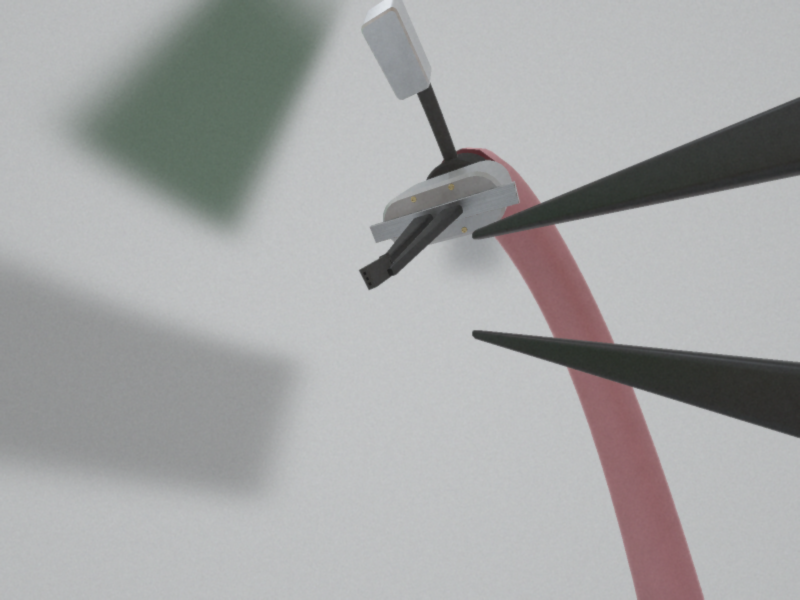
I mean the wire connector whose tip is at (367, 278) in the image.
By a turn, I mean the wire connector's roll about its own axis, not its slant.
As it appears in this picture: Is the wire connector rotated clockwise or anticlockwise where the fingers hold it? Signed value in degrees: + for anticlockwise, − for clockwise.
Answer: 9.0
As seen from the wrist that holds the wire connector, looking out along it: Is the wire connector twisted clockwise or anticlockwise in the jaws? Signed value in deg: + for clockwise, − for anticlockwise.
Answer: 9.0
